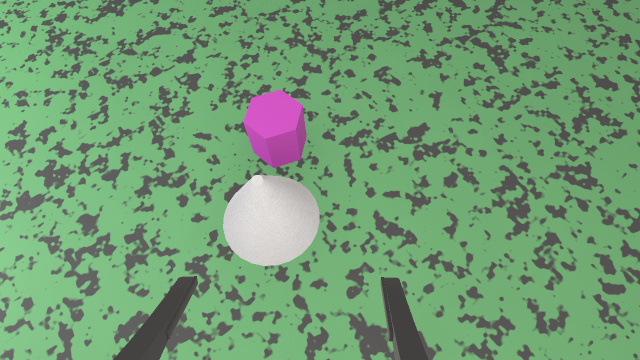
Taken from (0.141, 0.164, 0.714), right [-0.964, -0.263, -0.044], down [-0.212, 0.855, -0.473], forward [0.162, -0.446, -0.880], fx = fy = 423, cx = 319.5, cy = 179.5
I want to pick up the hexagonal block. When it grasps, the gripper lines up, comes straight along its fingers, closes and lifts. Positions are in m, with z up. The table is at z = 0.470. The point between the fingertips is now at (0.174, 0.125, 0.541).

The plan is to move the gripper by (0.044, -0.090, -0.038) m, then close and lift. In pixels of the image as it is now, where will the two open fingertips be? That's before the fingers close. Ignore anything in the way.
(208, 135) and (333, 134)

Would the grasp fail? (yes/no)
yes
